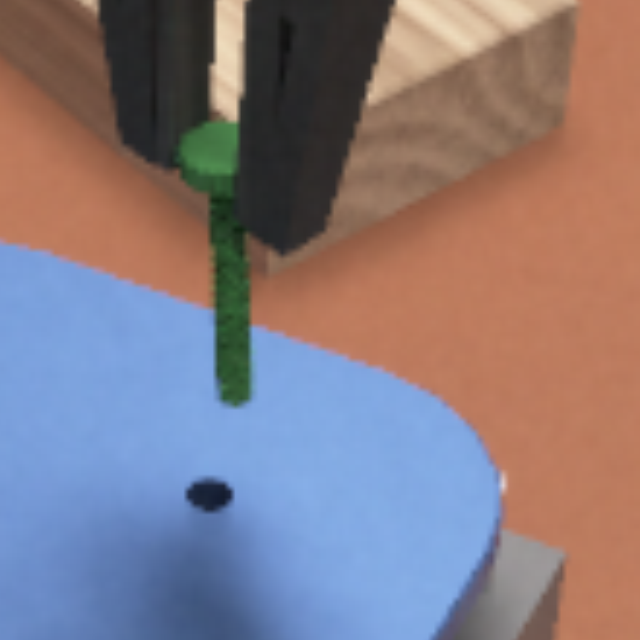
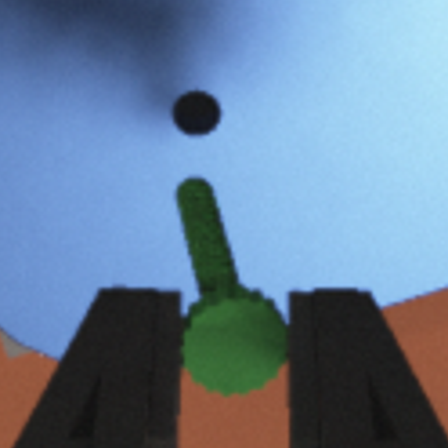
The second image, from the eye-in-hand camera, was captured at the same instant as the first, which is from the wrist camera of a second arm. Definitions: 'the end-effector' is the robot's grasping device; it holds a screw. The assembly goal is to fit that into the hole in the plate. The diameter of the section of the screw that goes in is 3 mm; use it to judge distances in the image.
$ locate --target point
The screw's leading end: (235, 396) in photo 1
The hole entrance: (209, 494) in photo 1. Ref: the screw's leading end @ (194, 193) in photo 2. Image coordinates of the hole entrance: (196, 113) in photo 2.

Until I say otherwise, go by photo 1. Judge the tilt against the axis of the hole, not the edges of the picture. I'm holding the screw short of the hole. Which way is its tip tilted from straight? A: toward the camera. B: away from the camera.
A
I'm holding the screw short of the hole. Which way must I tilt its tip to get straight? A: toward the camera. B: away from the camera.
B
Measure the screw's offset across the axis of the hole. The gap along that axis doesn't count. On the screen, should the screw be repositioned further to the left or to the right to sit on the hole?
It should be repositioned further to the left.
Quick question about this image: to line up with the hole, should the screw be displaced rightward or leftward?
It should be displaced leftward.
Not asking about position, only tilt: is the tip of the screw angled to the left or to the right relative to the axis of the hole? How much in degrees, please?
3° right
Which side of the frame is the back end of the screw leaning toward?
Left
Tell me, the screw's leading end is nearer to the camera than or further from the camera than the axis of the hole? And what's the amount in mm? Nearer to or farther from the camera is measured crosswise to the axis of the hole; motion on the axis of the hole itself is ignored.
1.5 mm further
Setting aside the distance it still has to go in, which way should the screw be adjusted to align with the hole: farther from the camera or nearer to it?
Nearer
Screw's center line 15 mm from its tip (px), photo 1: (229, 244)
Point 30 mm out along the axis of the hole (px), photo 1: (216, 215)
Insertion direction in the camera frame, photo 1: [-0.02, 0.70, 0.72]
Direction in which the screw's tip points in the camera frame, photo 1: [0.03, 0.75, 0.66]
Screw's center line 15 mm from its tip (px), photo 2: (218, 285)
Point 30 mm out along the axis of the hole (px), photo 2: (203, 282)
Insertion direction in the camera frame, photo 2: [-0.01, -0.40, 0.92]
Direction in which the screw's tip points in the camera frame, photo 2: [-0.11, -0.41, 0.90]
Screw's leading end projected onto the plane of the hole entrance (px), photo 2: (192, 142)
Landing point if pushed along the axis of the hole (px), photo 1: (232, 482)
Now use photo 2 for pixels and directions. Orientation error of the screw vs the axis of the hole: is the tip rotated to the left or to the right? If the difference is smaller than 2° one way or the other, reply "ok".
Left
